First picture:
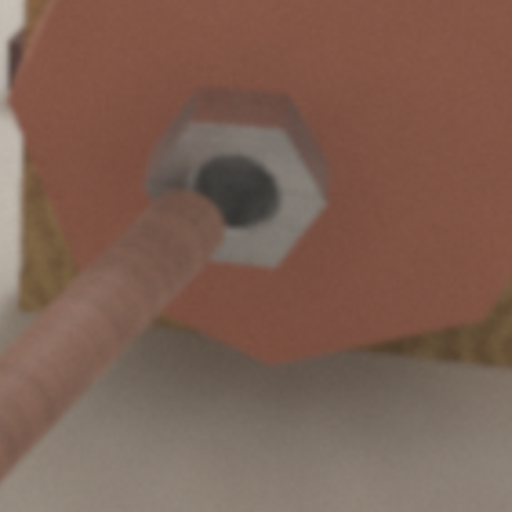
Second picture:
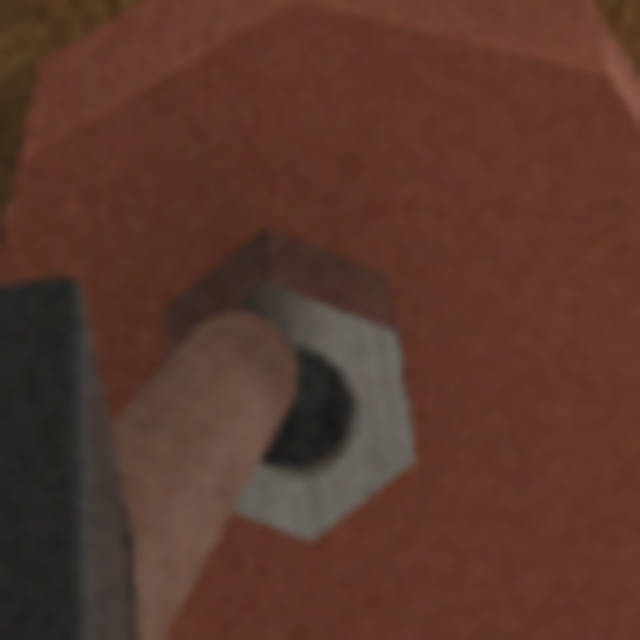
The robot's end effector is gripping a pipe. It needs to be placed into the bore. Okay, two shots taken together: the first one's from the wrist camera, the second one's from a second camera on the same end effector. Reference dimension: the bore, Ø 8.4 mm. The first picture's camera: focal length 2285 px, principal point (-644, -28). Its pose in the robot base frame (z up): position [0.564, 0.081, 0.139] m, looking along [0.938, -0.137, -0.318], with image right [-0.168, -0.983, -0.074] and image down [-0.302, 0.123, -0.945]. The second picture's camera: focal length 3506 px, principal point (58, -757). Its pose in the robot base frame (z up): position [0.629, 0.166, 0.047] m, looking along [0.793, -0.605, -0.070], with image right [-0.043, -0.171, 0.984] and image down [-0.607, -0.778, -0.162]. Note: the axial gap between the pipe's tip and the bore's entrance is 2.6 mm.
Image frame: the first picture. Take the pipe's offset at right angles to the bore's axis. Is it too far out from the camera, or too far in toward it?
Too far out from the camera, 3.2 mm.
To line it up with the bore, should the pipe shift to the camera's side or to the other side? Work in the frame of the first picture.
the camera's side
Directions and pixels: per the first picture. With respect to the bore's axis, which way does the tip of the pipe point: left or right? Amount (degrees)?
right, 16.3°
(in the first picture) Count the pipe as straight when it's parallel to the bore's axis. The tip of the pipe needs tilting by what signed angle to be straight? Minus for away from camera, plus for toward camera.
-3.7°
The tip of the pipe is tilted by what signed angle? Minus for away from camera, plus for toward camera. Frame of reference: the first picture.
+3.7°
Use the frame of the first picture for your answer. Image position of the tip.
(187, 224)
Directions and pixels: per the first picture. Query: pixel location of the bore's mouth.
(233, 194)
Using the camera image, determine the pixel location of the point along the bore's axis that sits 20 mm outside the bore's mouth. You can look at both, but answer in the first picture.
(219, 277)
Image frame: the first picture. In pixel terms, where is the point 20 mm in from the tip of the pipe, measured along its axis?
(110, 303)
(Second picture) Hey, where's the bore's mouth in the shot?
(289, 412)
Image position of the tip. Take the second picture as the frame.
(238, 373)
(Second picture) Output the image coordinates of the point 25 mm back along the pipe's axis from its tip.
(204, 421)
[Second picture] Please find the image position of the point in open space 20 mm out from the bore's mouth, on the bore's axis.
(291, 546)
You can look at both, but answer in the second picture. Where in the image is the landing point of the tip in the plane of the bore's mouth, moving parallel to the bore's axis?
(238, 357)
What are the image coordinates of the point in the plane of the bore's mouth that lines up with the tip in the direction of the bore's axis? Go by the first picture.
(189, 214)
